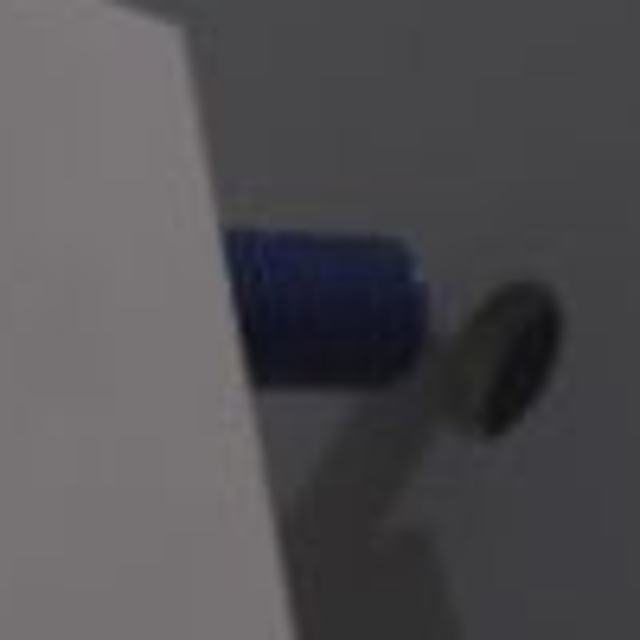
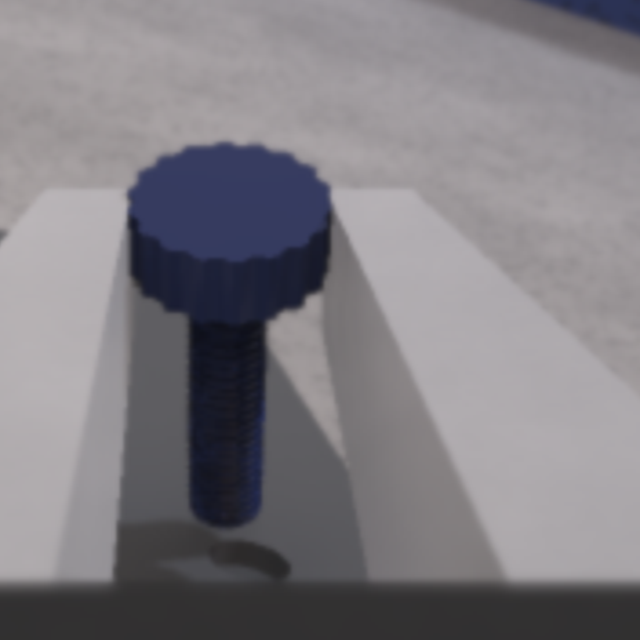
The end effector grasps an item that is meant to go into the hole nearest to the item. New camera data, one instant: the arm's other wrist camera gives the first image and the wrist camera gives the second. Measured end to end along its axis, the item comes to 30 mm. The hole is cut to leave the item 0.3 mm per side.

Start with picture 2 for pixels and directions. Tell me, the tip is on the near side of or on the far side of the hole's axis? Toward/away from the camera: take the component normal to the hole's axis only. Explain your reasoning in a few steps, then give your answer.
Picture 2: tip at [224, 503], hole at [250, 560]
Picture 1: tip at [384, 314], hole at [500, 360]
Let g be the gap along the axis, d the offset away from picture 2's camera, and s the offset to the right in picture 2
s ≈ -2.9 mm
In picture 2 it looks 3.8 mm out along the axis: 0.9 g + 0.44 d + 0.01 s = 3.8
In picture 1 it looks 0.6 mm across the axis (down is positive): -0.67 d - 0.74 s = 0.6
Solving: g = 3.1 mm, d = 2.3 mm
=> far side

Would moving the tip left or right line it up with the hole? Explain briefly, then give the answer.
Tip at [224, 503], hole at [250, 560]
Gap along the axis ≈ 3.1 mm
Pushed straight in, it lands at [216, 539]
Its miss has a component of 37.4 px left
Scale that way ≈ 12.73 px/mm
Offset = 37.4 / 12.73 = 2.9 mm
=> right

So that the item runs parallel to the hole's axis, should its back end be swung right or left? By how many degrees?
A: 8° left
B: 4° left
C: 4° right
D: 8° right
D

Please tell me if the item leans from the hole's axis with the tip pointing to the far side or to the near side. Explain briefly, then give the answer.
If it were straight, the item would be seen about 65° from end-on
It's seen about 45° from end-on
Its back end leans 65 - 45 = 20° to the near side, so its tip points to the far side
=> far side

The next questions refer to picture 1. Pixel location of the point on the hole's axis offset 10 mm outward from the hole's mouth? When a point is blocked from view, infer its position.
[298, 247]

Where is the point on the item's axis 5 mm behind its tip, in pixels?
[279, 310]

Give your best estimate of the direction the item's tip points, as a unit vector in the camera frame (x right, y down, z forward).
[0.78, 0.11, 0.61]

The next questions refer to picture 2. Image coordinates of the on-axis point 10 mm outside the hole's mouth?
[277, 445]

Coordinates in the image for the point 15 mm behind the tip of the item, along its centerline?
[227, 359]

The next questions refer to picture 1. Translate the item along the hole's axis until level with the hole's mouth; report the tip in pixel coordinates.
[444, 347]
